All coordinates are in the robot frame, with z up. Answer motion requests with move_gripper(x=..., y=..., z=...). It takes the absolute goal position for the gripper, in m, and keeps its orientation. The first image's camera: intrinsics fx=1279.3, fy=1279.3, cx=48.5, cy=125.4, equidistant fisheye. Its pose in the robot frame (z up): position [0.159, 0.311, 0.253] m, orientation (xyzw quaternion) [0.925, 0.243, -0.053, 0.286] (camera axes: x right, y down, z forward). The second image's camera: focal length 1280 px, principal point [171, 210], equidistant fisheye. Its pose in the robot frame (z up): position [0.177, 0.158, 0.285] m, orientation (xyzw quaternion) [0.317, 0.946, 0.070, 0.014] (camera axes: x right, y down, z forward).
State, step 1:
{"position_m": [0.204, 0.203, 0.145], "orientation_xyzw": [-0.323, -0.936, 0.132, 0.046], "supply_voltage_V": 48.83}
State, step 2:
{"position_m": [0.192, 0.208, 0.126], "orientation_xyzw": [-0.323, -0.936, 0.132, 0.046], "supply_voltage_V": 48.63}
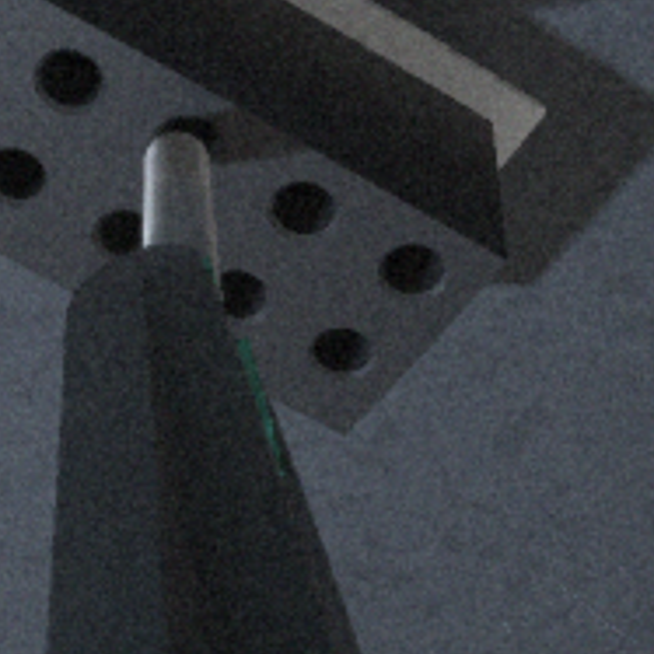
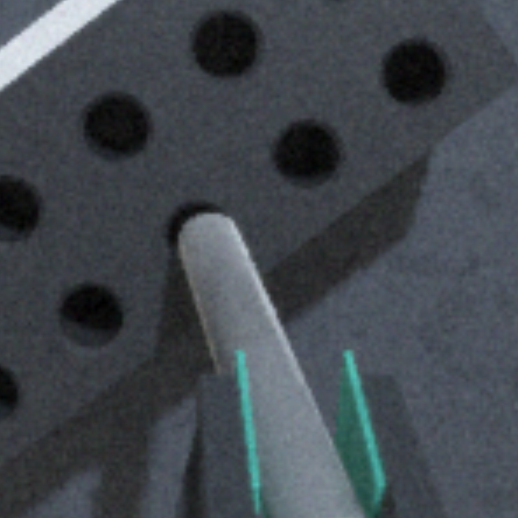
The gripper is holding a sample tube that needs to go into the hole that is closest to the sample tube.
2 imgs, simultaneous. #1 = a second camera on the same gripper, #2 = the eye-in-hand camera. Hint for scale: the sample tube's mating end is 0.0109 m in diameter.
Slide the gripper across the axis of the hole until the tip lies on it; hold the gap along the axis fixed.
move_gripper(x=0.194, y=0.208, z=0.126)
